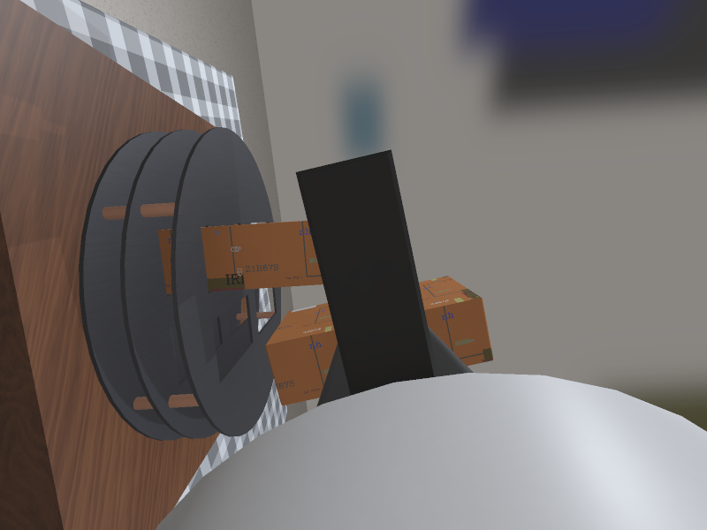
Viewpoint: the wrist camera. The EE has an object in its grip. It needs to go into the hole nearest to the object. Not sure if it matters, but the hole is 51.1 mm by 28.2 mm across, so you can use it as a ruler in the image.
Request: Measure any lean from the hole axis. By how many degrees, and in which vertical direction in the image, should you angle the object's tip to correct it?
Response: 9° up

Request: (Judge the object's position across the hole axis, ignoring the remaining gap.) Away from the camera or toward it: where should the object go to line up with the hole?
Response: Away from it

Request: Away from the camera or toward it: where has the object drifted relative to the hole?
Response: Toward it

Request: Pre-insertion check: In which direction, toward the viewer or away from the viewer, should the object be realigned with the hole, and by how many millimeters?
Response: Away from the viewer, 5 mm

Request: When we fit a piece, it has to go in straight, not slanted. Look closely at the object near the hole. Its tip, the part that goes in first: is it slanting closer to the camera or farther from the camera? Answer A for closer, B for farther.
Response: B

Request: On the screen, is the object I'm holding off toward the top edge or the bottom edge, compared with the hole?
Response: bottom
